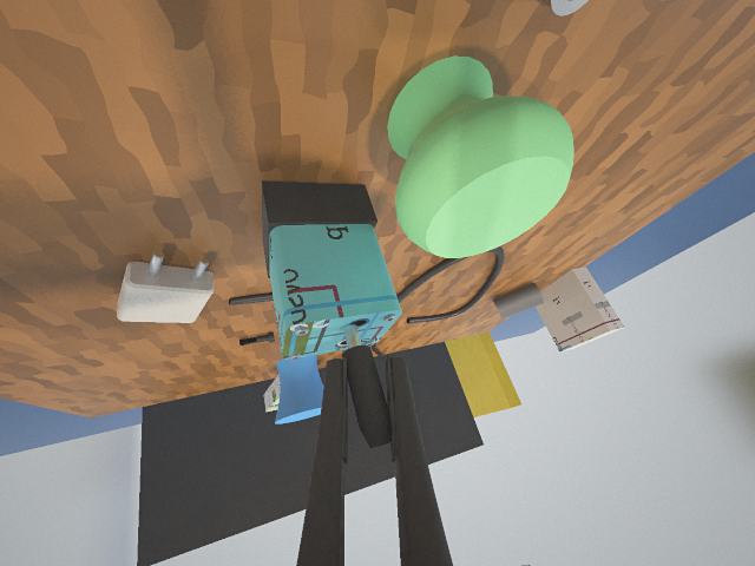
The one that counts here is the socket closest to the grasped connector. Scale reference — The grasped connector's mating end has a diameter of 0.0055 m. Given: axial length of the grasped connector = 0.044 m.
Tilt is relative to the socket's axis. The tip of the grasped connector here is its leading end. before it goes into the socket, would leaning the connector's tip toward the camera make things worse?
no
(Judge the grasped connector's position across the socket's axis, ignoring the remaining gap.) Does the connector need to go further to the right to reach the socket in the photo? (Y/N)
Y
